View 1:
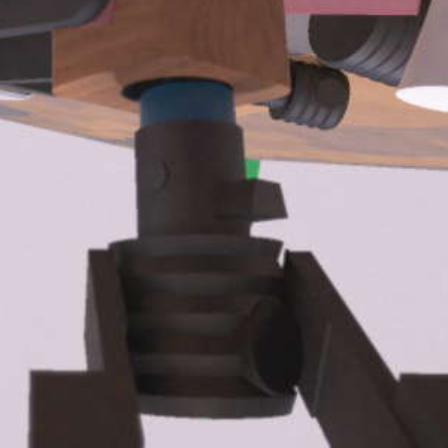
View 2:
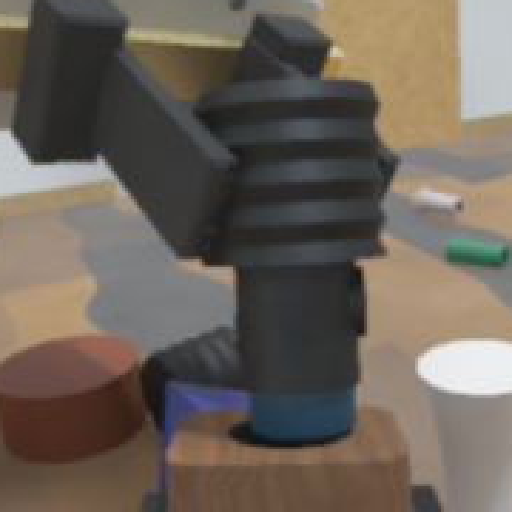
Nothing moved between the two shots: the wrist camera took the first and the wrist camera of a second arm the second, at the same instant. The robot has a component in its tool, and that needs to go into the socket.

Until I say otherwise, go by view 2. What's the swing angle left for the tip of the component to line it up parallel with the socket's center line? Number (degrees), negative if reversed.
1
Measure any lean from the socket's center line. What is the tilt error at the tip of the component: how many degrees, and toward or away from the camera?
2° toward the camera
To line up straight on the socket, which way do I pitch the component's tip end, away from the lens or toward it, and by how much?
Away from the lens, 2°
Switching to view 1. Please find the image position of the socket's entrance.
[176, 91]
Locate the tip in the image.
[185, 95]
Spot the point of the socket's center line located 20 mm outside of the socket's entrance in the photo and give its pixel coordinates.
[179, 187]
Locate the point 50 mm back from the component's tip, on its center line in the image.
[199, 348]
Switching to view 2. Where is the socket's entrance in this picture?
[290, 430]
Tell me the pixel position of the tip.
[303, 426]
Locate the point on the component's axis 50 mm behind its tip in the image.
[288, 153]
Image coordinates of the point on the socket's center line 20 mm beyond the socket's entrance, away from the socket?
[286, 322]
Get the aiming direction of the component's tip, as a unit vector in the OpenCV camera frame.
[0.06, 1.00, 0.07]
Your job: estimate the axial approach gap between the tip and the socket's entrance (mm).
0.5 mm
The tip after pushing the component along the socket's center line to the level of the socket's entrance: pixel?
[303, 429]
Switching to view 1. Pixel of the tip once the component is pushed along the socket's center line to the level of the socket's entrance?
[185, 93]
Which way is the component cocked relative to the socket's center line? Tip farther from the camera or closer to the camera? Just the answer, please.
Farther
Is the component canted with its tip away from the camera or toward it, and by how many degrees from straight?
Tip away from the camera, 2°
